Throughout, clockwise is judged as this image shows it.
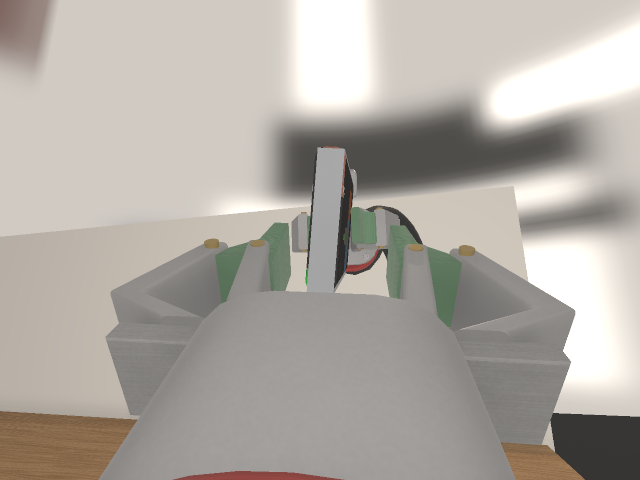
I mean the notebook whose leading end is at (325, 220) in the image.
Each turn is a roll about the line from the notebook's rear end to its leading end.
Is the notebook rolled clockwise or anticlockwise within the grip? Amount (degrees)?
clockwise, 7 degrees
